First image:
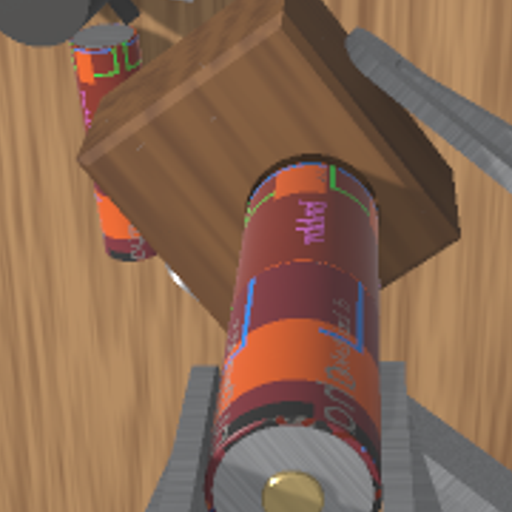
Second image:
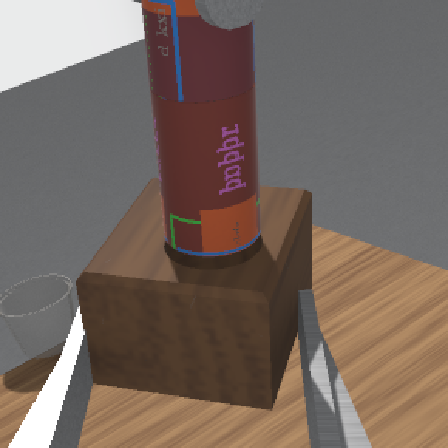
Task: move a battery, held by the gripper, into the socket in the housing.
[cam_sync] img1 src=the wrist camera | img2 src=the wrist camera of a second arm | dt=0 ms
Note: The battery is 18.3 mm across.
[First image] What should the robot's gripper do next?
It's lined up and straight, so push it straight in.
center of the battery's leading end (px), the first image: x=312, y=222
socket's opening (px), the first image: x=312, y=215
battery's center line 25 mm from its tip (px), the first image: x=306, y=308
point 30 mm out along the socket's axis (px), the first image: x=305, y=319
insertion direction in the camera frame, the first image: [0.03, -0.45, 0.90]
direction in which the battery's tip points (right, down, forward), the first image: [0.03, -0.45, 0.90]
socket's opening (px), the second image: x=213, y=242
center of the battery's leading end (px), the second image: x=212, y=232
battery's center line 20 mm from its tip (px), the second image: x=206, y=136
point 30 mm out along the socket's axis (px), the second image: x=203, y=94
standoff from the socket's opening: 2.2 mm
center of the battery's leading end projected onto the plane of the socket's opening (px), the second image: x=213, y=242
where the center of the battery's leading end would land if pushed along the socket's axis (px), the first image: x=312, y=215
